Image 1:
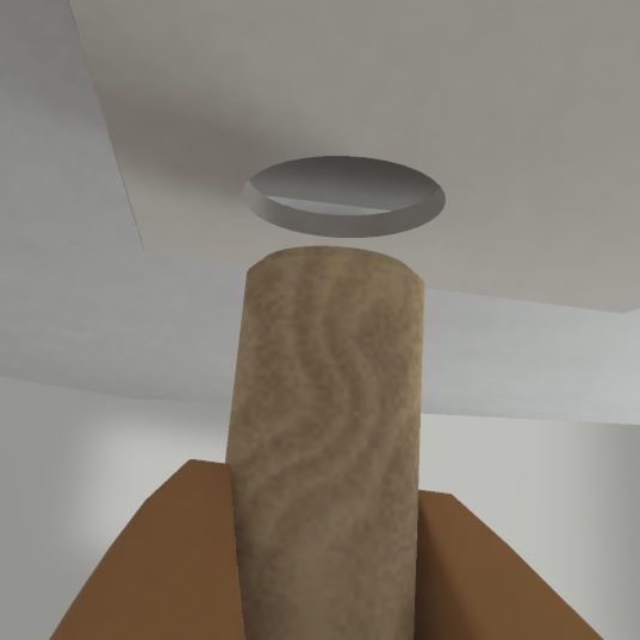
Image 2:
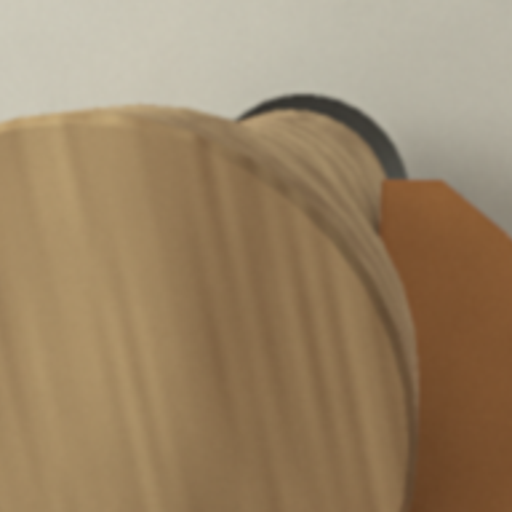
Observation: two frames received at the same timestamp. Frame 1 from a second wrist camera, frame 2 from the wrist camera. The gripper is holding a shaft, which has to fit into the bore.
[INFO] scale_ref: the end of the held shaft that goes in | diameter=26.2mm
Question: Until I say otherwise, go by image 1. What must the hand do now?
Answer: It's lined up and straight, so slide it straight in.
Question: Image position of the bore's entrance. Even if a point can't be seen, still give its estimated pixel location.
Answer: (339, 203)
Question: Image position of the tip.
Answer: (333, 270)
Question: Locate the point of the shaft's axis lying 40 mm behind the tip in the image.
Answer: (312, 550)
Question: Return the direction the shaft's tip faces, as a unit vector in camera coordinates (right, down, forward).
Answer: [0.13, -0.96, 0.25]
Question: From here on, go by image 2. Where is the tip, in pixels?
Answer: (294, 208)
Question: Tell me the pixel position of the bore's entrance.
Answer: (304, 200)
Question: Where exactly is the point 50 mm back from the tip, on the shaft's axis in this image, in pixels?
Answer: (211, 303)
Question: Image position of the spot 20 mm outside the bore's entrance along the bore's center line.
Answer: (286, 223)
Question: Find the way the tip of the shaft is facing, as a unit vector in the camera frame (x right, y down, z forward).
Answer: [0.00, -0.12, 0.99]
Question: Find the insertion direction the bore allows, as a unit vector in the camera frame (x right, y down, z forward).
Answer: [-0.01, -0.12, 0.99]
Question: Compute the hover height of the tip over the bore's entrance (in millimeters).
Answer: 11.1 mm
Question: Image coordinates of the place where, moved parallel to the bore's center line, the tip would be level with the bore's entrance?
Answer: (304, 196)
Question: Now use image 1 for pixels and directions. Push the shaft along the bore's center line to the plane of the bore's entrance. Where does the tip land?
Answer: (338, 204)
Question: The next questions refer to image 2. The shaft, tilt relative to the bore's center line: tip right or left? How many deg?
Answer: 0 deg
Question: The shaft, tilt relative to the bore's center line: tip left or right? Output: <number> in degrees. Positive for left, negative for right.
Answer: 0
